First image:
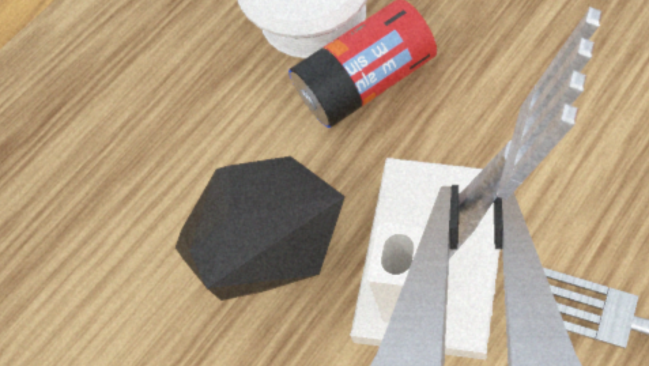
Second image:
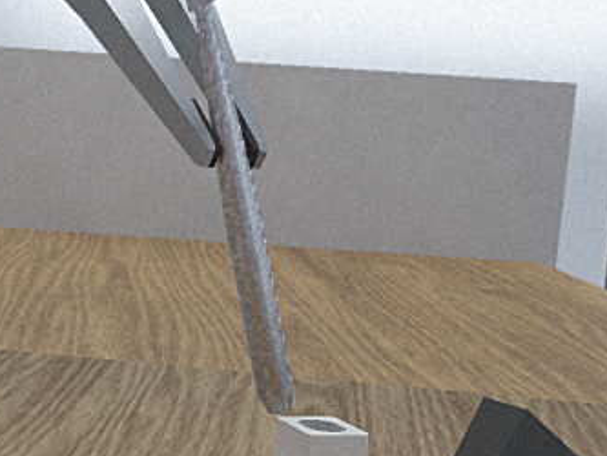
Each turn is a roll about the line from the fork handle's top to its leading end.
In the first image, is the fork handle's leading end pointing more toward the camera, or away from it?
Away
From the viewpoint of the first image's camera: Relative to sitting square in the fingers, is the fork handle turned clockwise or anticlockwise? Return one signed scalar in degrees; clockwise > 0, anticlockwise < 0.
15
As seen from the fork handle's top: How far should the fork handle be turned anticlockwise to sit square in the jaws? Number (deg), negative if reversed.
15
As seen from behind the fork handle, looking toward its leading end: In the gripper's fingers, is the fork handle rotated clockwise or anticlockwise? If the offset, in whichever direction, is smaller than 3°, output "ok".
Clockwise
